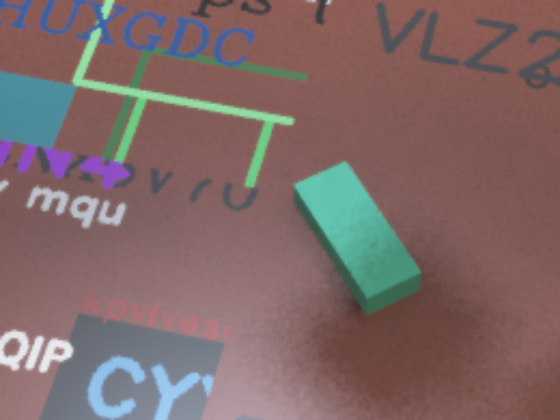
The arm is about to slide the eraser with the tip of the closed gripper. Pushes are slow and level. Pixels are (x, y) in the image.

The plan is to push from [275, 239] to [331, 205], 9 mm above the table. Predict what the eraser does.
It slides, and turns clockwise by about 35° (seen from above).
